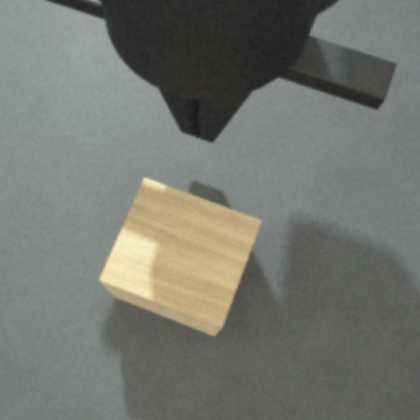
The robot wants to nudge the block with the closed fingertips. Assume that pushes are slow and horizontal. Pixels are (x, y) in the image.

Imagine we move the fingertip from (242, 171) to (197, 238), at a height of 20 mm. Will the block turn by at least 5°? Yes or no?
No
